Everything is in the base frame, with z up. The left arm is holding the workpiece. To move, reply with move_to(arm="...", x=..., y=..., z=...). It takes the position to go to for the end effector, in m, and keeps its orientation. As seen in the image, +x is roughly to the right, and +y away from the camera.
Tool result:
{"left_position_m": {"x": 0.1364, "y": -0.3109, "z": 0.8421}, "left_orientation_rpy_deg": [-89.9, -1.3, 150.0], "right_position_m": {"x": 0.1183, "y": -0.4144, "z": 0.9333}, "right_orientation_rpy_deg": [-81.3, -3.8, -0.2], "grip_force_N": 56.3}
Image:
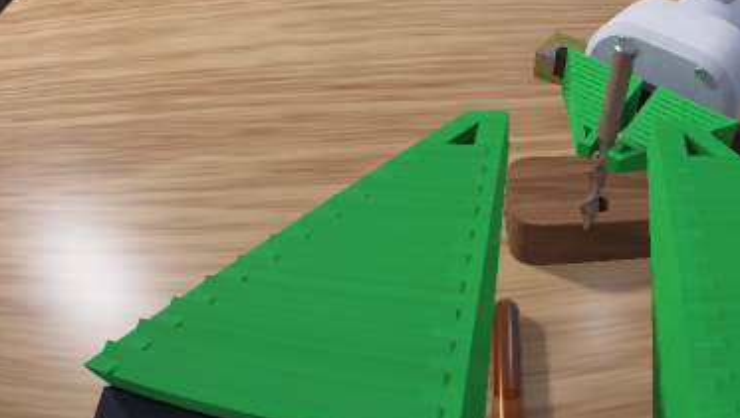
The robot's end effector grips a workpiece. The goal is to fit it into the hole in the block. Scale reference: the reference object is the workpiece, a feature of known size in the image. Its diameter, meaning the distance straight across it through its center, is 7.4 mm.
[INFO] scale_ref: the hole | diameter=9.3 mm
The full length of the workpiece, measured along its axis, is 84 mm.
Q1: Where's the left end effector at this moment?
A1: {"x": 0.1364, "y": -0.3109, "z": 0.8421}
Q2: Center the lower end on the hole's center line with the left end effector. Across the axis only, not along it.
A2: move_to(arm="left", x=0.1422, y=-0.2986, z=0.8421)
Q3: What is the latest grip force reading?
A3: 56.3 N
